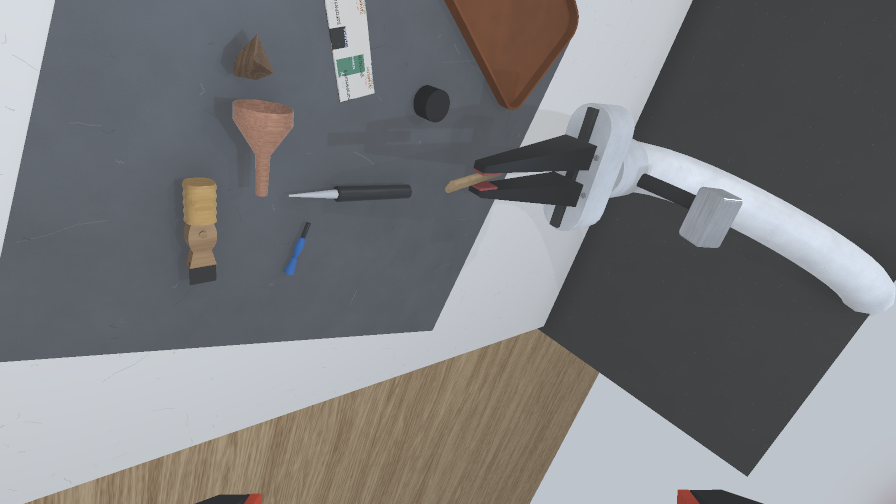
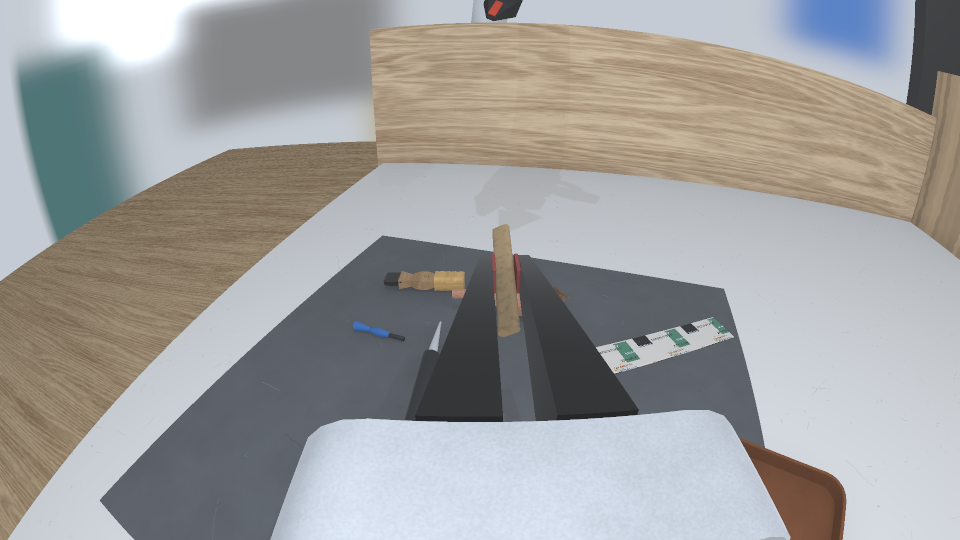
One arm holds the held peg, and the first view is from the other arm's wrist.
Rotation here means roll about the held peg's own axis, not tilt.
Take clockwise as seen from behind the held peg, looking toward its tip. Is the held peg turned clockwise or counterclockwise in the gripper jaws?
counterclockwise
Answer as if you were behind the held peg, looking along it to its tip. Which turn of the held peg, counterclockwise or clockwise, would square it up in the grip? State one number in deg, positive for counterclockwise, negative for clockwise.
-29
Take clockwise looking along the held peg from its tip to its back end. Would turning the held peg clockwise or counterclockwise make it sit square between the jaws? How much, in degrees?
counterclockwise, 29°
